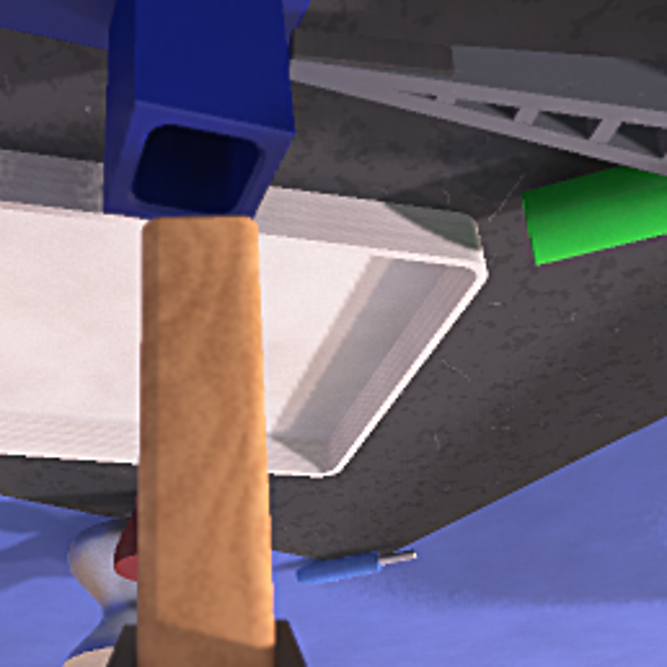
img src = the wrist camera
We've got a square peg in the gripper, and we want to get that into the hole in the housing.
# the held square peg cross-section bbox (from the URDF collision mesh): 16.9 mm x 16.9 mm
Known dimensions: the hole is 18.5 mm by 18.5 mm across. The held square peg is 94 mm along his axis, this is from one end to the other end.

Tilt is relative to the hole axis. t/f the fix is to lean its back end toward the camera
true
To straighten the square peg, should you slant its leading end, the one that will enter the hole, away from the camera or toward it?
away
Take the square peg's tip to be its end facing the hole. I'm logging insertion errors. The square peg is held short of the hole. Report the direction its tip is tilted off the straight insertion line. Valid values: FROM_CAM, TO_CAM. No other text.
TO_CAM
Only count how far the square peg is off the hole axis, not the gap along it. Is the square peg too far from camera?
No
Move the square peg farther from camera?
Yes
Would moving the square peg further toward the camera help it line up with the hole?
No
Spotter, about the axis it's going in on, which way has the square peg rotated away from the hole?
Counterclockwise
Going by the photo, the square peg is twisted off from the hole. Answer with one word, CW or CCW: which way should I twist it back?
CW
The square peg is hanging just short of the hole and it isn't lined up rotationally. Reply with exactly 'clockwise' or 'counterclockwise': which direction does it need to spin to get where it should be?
clockwise
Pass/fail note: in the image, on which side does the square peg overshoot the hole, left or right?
Right
